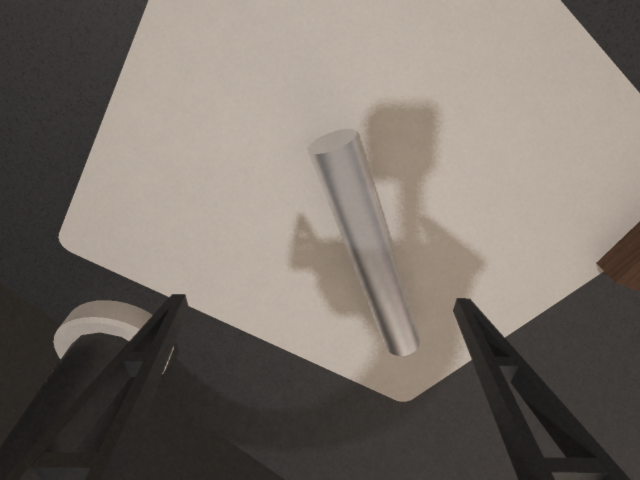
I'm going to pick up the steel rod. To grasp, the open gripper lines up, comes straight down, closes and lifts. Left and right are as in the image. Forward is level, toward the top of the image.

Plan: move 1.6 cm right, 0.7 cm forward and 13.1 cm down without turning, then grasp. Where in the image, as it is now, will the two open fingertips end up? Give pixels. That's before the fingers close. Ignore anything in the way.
[282, 129] and [416, 132]

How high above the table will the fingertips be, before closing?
1.0 cm

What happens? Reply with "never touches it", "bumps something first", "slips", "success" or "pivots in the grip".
slips

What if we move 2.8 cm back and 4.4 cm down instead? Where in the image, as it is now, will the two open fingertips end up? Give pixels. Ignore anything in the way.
[230, 275] and [409, 277]

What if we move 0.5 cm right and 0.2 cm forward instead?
[202, 294] and [473, 298]
